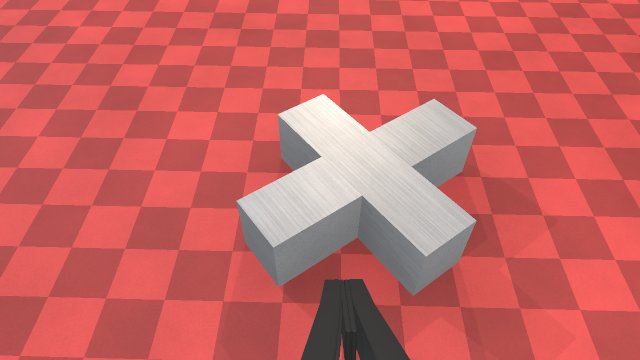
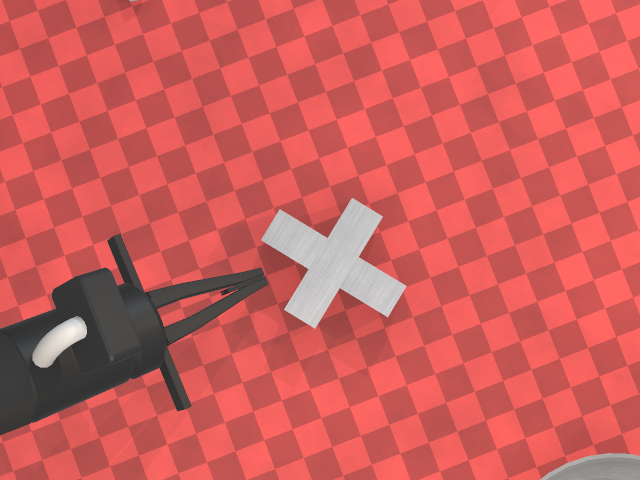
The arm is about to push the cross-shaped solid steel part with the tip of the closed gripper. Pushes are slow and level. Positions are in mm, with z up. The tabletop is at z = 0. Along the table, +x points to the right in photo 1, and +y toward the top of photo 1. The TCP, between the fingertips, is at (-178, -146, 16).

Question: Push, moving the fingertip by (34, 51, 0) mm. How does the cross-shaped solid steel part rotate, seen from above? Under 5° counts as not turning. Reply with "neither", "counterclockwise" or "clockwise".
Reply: counterclockwise

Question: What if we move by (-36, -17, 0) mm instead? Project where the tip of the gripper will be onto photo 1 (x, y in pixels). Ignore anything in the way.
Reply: (242, 339)
